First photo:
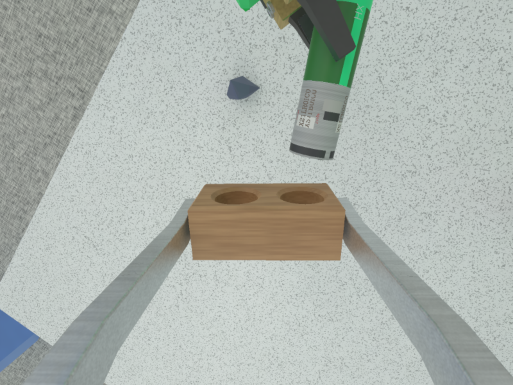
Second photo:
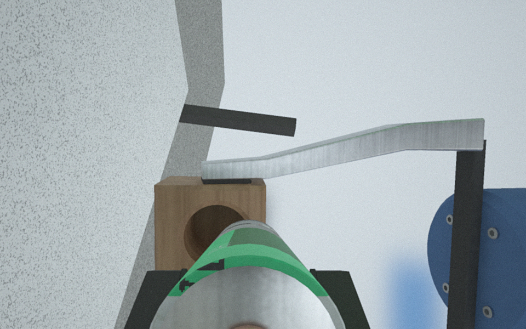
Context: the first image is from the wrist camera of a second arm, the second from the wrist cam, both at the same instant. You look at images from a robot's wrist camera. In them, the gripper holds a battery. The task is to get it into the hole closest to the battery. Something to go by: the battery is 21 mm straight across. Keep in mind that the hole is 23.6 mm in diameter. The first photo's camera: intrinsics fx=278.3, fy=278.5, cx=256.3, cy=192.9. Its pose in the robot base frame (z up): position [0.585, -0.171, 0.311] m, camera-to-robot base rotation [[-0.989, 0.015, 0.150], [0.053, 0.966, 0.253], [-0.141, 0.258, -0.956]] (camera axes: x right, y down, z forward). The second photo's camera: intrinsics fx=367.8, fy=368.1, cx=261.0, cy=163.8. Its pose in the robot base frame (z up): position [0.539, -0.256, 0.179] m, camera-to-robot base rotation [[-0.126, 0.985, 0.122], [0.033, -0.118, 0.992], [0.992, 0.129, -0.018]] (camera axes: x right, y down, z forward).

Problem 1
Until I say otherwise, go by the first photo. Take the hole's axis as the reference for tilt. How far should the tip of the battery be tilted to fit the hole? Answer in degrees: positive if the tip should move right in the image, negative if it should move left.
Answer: +10°
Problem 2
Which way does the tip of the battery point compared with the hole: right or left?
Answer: Left
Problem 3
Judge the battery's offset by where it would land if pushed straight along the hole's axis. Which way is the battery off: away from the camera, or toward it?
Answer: toward
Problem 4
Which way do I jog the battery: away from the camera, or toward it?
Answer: away
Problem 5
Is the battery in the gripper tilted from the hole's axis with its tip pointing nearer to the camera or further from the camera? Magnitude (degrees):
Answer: 3° nearer
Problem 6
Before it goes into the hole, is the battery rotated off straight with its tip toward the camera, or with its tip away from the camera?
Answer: It's rotated with its tip toward the camera.
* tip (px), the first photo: [310, 155]
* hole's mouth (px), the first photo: [302, 194]
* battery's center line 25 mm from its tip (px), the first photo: [323, 100]
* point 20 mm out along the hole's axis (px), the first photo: [303, 158]
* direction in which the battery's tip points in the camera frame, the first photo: [-0.16, 0.94, 0.32]
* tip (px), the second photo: [249, 256]
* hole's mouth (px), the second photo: [216, 238]
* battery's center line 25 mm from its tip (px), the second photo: [248, 273]
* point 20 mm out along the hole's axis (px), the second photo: [211, 257]
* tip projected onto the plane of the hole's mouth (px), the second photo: [247, 233]
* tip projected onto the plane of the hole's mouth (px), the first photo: [308, 202]
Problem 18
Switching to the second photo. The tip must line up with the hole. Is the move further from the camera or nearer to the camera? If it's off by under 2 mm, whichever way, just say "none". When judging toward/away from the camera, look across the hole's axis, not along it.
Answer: further
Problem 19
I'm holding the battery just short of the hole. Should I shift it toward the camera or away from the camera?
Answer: I should shift it away from the camera.
